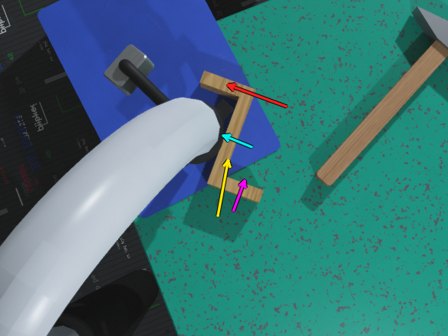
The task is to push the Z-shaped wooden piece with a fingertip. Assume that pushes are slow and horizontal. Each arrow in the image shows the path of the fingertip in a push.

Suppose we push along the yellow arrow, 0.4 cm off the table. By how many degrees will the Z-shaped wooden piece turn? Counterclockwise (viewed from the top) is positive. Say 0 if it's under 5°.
0
